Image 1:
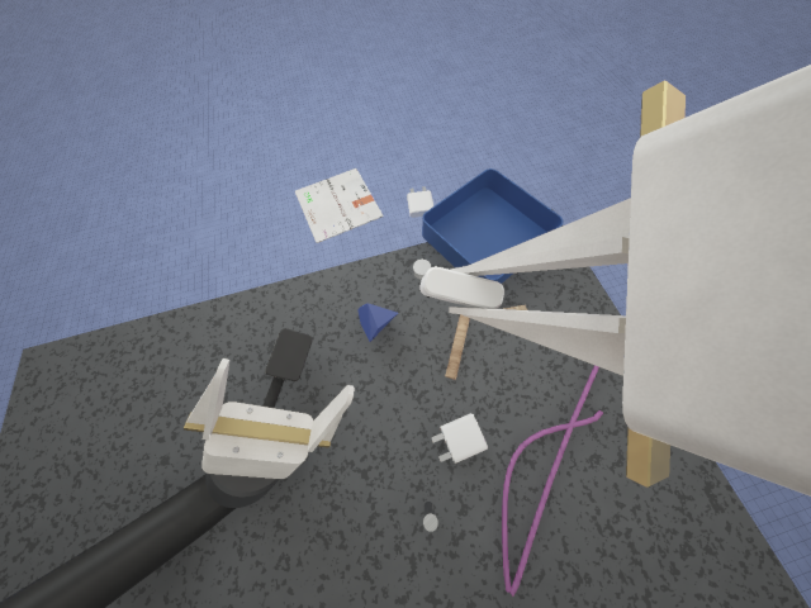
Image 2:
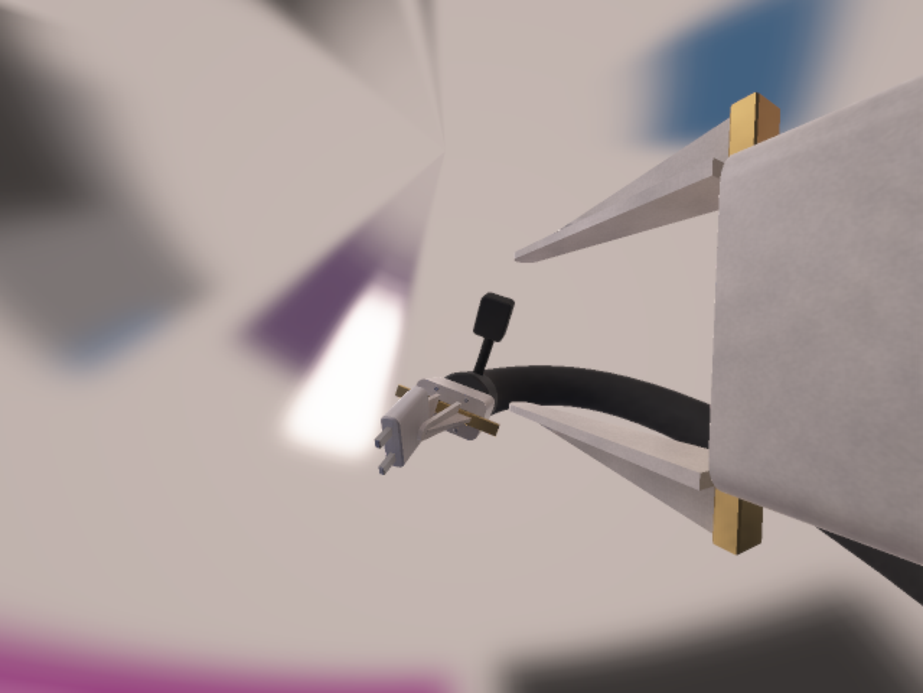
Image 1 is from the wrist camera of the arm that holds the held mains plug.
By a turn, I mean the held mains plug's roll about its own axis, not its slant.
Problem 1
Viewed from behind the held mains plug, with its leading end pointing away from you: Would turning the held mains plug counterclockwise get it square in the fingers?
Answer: yes
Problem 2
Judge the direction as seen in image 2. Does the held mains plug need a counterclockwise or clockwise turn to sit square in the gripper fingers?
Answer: clockwise
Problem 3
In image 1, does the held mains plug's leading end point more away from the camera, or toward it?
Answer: away
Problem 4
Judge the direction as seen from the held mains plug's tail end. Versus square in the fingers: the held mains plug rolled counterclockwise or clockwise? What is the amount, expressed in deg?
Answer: clockwise, 12°
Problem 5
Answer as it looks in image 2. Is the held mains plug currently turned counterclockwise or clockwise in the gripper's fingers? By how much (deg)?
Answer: counterclockwise, 12°
